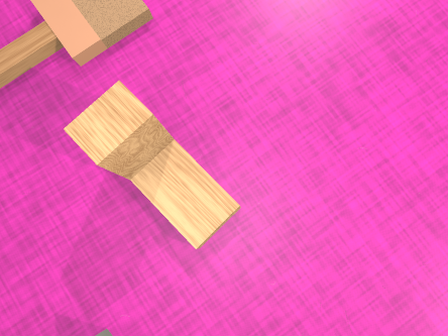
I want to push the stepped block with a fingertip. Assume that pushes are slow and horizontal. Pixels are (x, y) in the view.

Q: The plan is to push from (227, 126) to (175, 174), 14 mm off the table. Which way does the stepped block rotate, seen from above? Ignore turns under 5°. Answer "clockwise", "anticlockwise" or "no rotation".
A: clockwise
